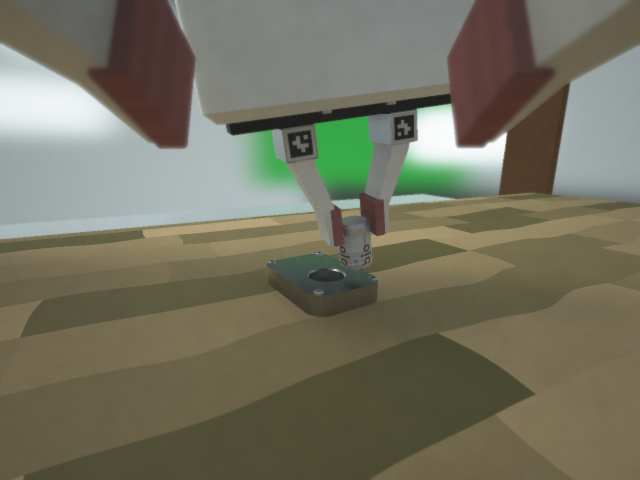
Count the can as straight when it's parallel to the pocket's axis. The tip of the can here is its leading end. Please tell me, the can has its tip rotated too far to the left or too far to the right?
Too far to the right.

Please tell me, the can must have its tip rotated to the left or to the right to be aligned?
To the left.

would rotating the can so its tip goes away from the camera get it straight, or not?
no

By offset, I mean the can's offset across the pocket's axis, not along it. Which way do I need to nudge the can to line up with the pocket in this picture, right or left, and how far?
Left, 18.9 mm

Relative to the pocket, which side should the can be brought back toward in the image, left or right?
Left

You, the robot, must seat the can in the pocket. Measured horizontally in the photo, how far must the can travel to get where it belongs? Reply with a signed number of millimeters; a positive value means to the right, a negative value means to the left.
-18.9 mm
